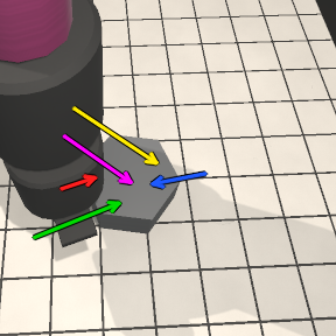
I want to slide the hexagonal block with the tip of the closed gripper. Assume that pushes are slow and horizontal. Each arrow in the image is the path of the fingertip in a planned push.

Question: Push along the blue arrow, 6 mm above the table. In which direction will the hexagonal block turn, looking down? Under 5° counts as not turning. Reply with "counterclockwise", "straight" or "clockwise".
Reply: straight
